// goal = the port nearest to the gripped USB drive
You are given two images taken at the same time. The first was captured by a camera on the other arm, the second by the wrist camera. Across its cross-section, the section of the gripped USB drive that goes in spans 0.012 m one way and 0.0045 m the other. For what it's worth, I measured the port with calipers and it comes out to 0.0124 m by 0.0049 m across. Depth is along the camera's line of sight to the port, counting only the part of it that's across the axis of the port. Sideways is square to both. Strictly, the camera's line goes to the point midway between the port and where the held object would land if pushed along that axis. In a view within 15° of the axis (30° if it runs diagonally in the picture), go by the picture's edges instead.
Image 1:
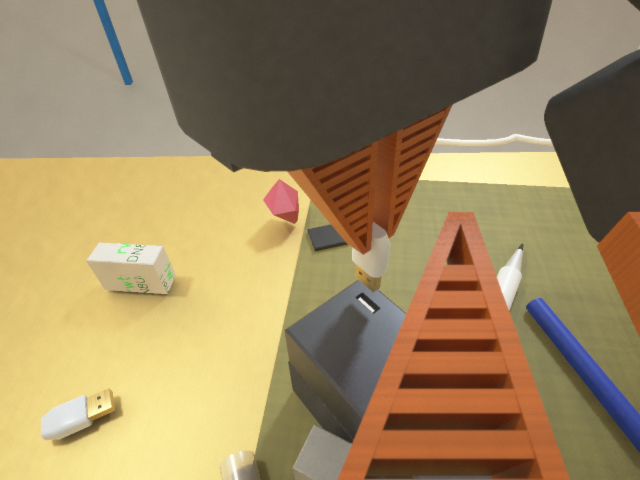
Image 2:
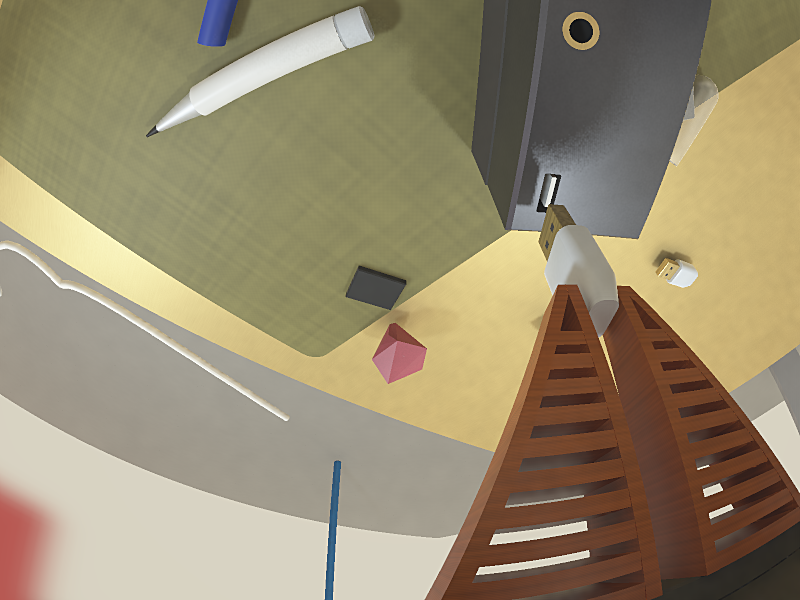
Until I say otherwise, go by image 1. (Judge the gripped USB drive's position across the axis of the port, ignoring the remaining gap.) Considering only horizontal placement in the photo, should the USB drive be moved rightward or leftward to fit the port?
It should be moved rightward.
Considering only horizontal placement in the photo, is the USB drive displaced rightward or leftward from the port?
It's displaced leftward.
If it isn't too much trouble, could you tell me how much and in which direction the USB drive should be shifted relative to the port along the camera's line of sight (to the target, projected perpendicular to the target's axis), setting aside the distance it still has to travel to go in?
4 mm toward the camera
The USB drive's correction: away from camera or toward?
Toward the camera.
